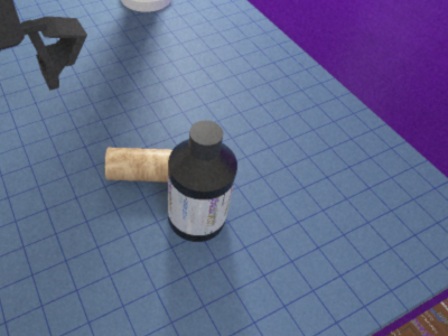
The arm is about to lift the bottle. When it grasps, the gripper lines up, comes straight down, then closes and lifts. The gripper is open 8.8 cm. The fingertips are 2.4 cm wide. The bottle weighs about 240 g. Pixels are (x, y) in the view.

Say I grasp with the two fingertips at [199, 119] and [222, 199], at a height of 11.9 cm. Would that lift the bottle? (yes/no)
yes
